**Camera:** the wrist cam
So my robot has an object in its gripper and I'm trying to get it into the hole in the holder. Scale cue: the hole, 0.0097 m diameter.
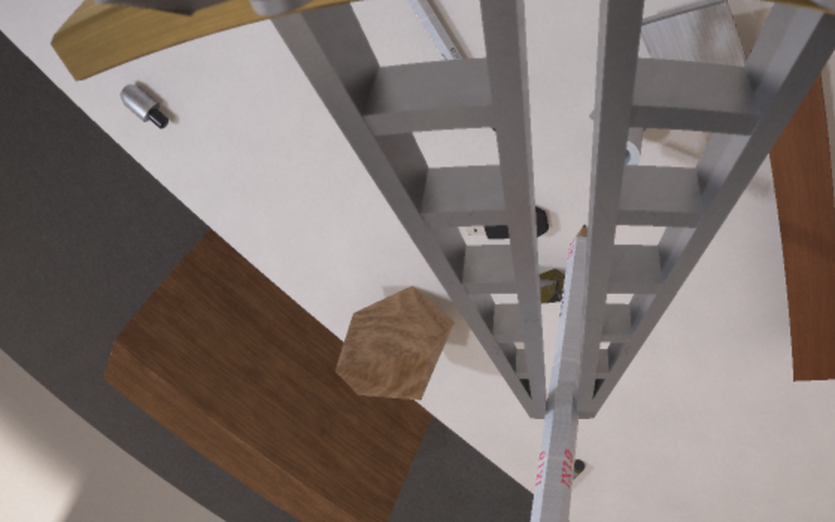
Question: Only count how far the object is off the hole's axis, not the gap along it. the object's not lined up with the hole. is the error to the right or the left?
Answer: to the left
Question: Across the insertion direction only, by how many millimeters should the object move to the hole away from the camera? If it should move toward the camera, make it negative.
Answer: -5.3 mm
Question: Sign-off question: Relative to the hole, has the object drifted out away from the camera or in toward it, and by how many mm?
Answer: Out away from the camera, 5.3 mm
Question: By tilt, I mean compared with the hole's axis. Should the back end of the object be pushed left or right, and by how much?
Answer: Left, 3°
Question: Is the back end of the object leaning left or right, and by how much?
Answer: Right, 3°
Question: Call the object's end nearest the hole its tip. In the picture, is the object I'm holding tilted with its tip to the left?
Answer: Yes
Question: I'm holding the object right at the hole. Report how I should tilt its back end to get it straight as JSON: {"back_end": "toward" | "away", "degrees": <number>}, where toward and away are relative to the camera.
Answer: {"back_end": "away", "degrees": 2}
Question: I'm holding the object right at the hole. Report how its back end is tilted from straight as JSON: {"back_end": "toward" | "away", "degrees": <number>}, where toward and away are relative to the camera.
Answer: {"back_end": "toward", "degrees": 2}
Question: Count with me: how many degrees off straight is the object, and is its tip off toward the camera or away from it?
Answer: 2 degrees, away from the camera.
